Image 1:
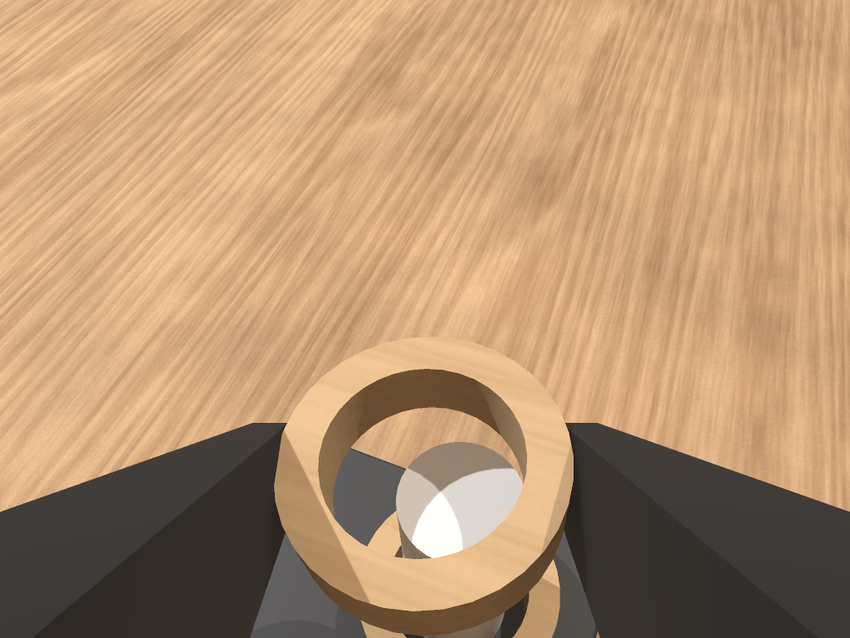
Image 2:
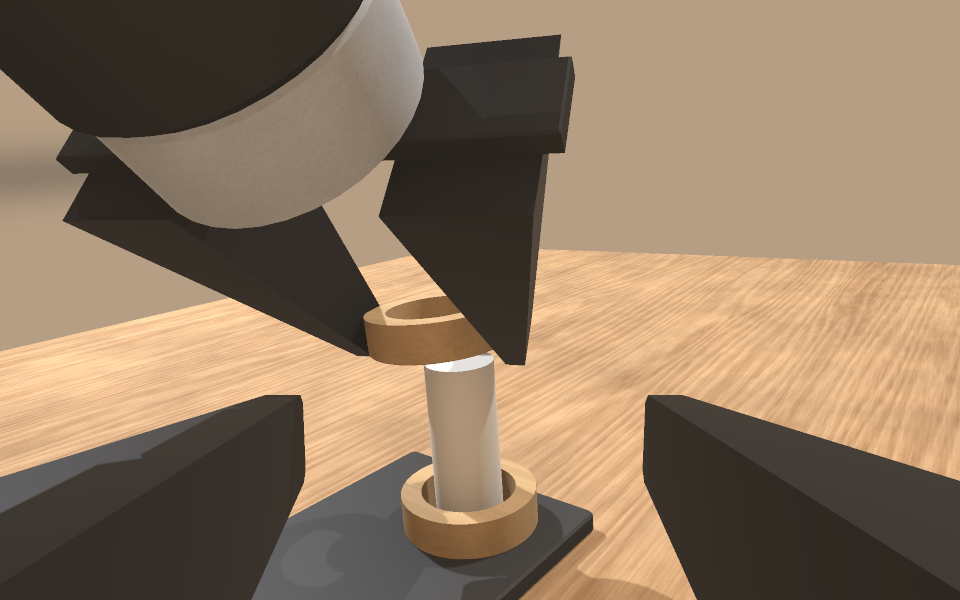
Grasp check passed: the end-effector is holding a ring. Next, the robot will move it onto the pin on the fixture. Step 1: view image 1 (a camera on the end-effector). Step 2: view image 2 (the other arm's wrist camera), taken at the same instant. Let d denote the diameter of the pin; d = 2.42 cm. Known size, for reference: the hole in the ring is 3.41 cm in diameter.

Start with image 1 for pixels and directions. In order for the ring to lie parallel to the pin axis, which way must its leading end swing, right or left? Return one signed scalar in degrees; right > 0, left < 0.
-3
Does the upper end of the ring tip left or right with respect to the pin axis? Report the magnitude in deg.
left, 3°
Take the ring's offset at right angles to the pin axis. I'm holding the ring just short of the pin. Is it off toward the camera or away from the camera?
It's off toward the camera.
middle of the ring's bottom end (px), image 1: [427, 489]
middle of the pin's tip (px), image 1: [461, 499]
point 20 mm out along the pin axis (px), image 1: [462, 447]
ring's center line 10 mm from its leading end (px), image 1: [423, 463]
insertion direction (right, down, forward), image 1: [0.03, 0.63, 0.77]
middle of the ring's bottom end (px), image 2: [439, 343]
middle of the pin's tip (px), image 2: [458, 360]
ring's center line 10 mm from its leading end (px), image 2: [436, 314]
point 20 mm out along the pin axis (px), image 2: [454, 303]
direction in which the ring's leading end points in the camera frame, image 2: [0.12, 0.97, 0.19]
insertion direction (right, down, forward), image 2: [0.07, 0.98, 0.21]
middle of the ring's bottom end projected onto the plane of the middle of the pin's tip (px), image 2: [441, 360]
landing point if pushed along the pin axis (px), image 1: [428, 504]
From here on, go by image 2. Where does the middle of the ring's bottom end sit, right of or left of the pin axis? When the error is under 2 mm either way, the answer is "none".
left
